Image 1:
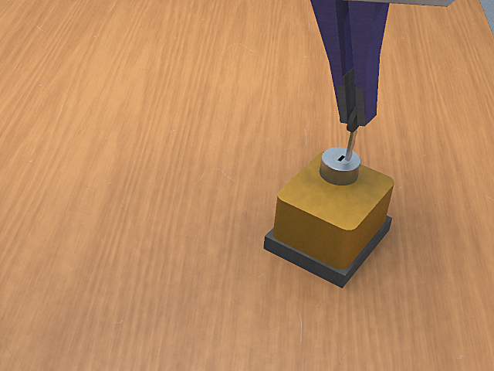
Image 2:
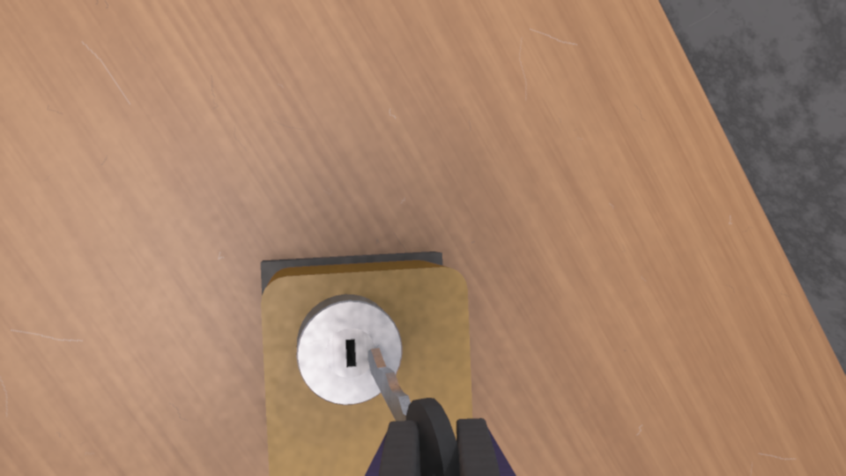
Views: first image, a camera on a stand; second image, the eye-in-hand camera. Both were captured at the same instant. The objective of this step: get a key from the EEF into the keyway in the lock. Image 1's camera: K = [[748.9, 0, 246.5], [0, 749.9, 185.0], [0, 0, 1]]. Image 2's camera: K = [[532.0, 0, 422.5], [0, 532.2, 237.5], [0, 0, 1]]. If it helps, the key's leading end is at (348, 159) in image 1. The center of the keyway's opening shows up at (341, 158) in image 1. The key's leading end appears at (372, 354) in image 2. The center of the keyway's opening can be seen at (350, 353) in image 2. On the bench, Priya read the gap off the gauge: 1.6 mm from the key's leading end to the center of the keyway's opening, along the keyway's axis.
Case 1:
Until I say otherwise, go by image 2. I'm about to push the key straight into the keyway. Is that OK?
No. Swing the key's rear end 7° left and 13° toward the top of the picture, pivoting on its tip. Shift the key 5 mm left. Then slide it straight in.
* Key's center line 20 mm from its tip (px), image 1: (352, 140)
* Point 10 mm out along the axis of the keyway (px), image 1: (343, 146)
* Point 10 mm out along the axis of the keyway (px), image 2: (354, 362)
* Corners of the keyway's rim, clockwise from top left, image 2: (345, 339), (355, 338), (356, 366), (346, 367)
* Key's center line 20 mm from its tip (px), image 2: (393, 393)
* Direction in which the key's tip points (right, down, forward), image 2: [-0.33, -0.24, 0.91]
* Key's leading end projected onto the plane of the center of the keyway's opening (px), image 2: (371, 353)
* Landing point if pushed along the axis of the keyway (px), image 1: (347, 161)
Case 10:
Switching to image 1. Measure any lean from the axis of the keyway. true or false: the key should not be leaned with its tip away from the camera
true
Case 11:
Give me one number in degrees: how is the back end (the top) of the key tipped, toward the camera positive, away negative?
+14°
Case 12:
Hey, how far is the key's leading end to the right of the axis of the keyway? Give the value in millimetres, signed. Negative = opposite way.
5
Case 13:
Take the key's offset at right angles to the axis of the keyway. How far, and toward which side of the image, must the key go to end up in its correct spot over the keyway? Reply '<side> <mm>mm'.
left 5mm
